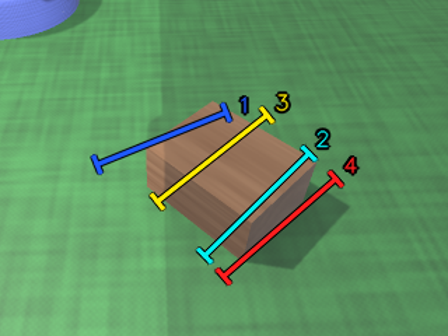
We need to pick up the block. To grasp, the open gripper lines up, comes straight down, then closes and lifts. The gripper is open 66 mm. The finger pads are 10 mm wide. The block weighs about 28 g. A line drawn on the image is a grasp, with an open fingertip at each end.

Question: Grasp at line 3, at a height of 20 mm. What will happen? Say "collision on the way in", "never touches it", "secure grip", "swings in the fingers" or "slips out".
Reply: secure grip
